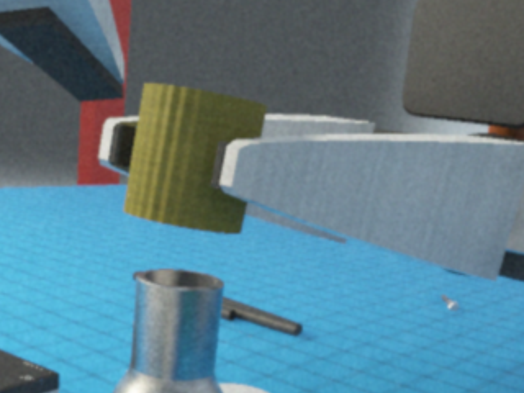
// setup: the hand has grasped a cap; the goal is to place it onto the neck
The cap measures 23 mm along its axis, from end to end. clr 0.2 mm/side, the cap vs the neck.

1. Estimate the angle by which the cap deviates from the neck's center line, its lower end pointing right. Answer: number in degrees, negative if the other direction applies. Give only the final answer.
-6
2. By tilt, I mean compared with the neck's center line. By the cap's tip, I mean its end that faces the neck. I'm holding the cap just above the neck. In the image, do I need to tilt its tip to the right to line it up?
Yes
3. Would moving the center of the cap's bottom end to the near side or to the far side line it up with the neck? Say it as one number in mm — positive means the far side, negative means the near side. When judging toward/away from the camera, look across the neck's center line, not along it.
-2.0
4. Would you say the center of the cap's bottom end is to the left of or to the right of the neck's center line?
left
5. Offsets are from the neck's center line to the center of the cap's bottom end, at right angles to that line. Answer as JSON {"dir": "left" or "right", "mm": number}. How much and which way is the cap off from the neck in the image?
{"dir": "left", "mm": 0.6}
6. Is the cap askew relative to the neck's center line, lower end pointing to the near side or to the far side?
near side
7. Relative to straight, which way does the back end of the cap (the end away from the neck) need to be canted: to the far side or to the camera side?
Camera side
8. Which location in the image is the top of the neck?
[180, 278]
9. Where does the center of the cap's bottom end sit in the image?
[182, 221]
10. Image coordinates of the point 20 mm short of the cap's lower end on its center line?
[203, 110]
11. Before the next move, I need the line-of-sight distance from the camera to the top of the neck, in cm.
13.9 cm
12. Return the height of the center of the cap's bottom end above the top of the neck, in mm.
10.2 mm
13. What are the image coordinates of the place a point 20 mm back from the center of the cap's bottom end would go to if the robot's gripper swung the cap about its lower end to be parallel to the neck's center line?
[192, 108]
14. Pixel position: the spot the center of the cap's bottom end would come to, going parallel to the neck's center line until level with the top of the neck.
[177, 275]
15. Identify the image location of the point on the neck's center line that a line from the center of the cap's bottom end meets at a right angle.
[185, 223]
